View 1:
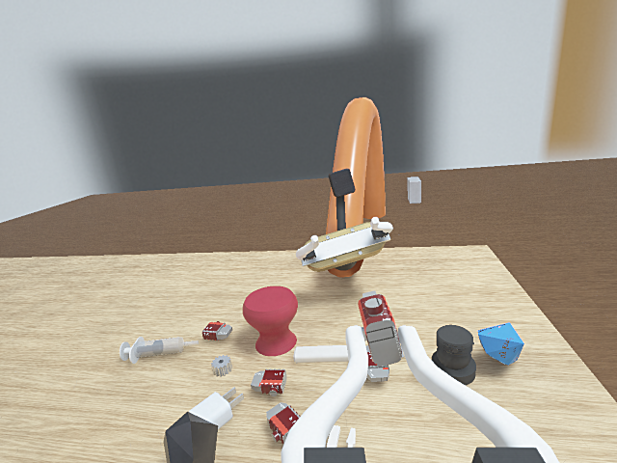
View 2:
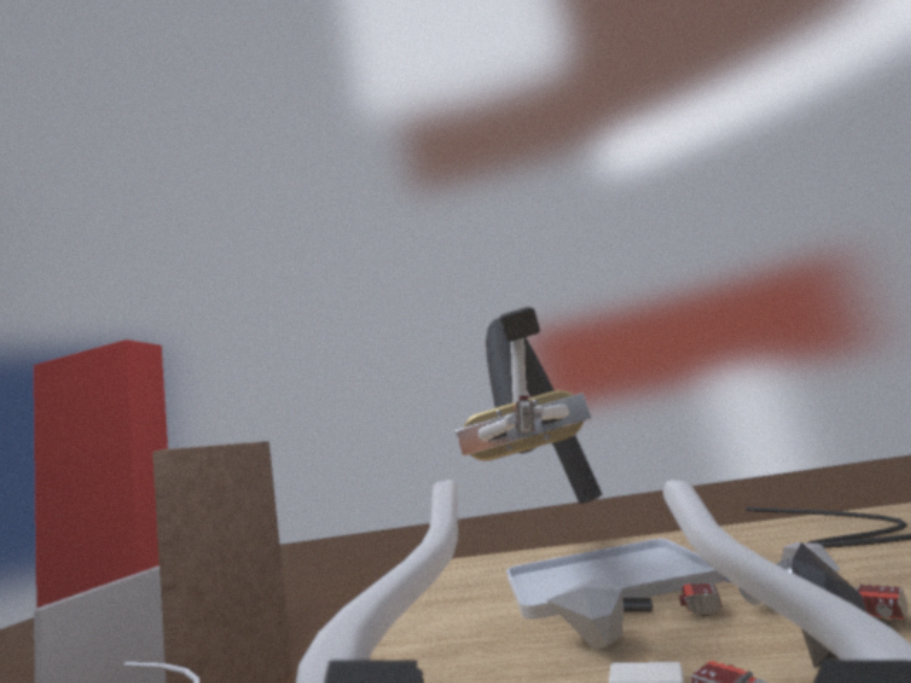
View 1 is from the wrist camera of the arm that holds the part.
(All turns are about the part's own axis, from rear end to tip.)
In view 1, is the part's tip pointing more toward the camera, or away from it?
Away
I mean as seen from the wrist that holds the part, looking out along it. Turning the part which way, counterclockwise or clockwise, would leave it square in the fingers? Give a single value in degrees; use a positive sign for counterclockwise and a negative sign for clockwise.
-15
